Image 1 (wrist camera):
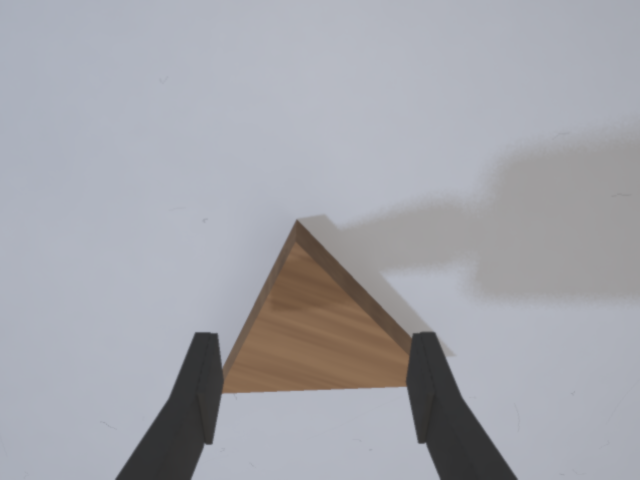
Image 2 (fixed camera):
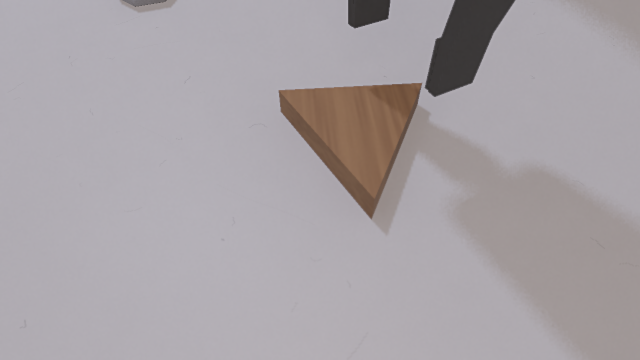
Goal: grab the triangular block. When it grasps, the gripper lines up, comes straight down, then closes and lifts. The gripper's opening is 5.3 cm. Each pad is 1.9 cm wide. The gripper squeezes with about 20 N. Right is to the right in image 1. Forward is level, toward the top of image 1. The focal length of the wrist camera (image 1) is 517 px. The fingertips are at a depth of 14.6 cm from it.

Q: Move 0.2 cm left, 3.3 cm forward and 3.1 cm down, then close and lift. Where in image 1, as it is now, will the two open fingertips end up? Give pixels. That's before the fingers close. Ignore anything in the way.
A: (219, 200) and (396, 201)

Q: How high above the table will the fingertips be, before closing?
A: 1.1 cm

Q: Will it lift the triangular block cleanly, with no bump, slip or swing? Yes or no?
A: No

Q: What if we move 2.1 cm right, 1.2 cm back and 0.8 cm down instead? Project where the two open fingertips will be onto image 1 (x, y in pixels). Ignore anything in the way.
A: (298, 365) and (470, 365)

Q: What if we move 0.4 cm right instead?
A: (236, 357) and (423, 357)

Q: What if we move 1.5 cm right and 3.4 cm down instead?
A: (280, 284) and (437, 284)

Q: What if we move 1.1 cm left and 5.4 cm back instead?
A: (204, 472) and (360, 471)
